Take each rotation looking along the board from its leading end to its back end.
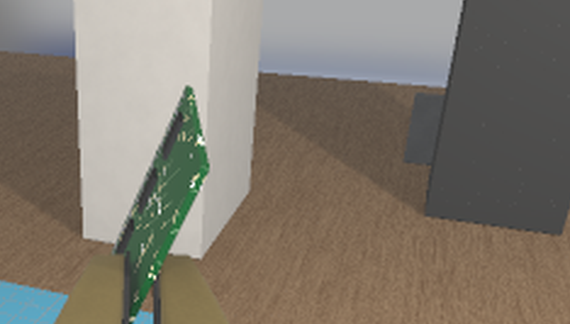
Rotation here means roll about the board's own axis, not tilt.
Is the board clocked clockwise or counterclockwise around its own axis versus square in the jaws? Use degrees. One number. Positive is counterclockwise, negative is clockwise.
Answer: 22

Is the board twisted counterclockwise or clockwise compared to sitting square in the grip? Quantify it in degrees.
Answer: Counterclockwise, 22°
